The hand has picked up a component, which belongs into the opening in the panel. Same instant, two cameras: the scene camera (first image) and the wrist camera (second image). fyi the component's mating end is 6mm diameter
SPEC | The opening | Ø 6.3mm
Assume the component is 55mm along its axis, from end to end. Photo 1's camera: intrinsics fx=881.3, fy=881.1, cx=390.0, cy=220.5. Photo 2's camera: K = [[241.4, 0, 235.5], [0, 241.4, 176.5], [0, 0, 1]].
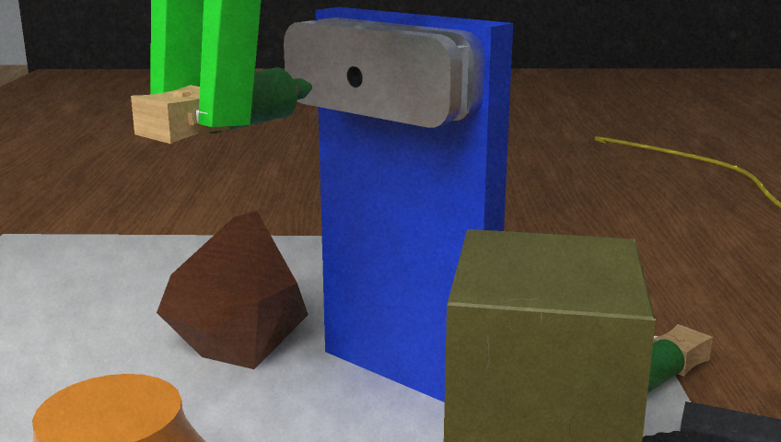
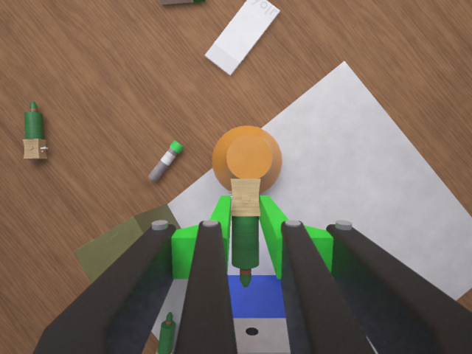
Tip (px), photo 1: (309, 86)
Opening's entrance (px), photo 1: (354, 76)
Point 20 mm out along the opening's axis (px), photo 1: (308, 86)
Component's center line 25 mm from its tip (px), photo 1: (242, 100)
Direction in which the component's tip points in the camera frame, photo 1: [0.64, -0.26, 0.72]
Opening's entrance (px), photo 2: (252, 331)
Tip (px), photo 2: (245, 286)
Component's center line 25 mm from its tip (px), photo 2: (245, 237)
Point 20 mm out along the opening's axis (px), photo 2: (251, 292)
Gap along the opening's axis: 23.2 mm
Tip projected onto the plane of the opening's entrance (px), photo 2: (245, 332)
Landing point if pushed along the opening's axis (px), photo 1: (362, 75)
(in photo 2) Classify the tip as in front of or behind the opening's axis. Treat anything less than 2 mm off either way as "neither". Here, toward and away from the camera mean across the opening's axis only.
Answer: neither
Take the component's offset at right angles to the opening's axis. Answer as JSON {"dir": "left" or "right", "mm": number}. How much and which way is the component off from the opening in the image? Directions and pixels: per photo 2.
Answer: {"dir": "left", "mm": 3.3}
